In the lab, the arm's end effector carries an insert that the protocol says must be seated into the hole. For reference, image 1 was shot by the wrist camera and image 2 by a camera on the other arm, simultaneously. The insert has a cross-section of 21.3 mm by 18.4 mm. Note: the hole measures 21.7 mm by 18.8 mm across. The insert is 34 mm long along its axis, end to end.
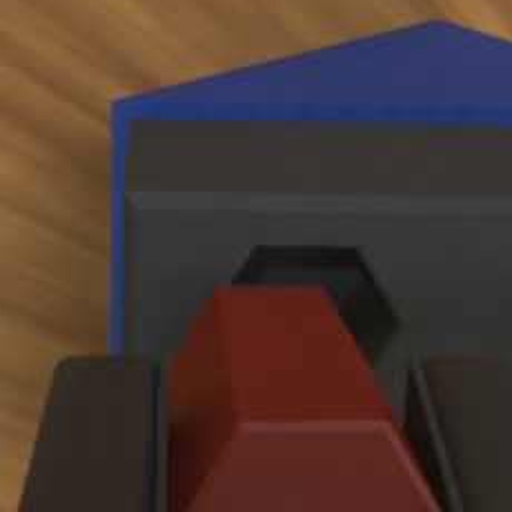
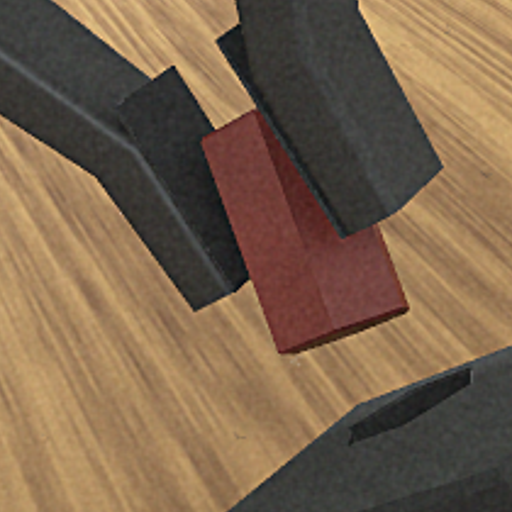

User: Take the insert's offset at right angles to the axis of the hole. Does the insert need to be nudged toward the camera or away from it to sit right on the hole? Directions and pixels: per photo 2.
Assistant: Toward it
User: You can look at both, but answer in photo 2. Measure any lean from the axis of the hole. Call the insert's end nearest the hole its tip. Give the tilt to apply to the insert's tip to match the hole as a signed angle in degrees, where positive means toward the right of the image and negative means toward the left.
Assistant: +9°
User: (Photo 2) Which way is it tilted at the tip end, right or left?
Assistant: left
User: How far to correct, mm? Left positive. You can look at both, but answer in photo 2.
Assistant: -2.6 mm
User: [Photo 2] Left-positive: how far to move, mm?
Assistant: -2.6 mm
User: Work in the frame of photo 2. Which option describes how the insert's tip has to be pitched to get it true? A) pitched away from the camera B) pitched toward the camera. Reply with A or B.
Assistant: A
